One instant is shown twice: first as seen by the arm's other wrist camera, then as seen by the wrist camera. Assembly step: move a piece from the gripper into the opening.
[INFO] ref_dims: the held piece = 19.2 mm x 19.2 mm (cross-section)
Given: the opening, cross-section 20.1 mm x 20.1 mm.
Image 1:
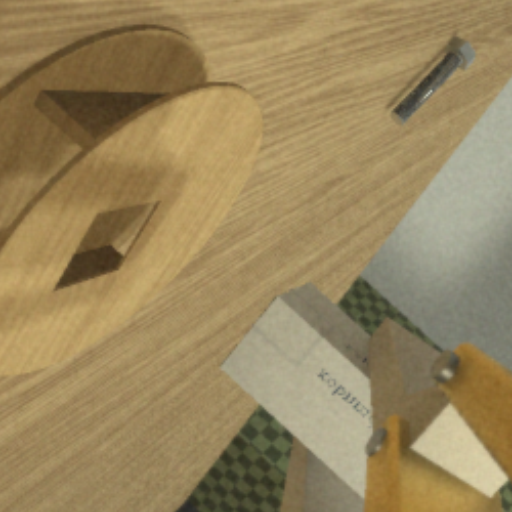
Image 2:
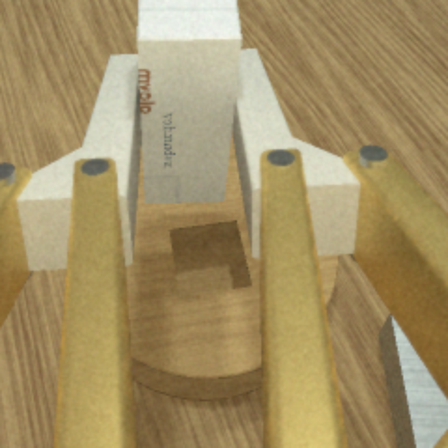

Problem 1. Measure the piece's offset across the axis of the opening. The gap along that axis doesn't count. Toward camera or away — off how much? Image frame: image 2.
6 mm away from the camera.

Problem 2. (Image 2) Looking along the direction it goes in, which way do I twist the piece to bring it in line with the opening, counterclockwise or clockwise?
Twist it 7.1° counterclockwise.

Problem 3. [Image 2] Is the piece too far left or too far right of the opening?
left

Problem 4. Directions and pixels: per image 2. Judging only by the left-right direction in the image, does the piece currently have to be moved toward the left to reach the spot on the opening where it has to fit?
No

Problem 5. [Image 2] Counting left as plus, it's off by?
8 mm
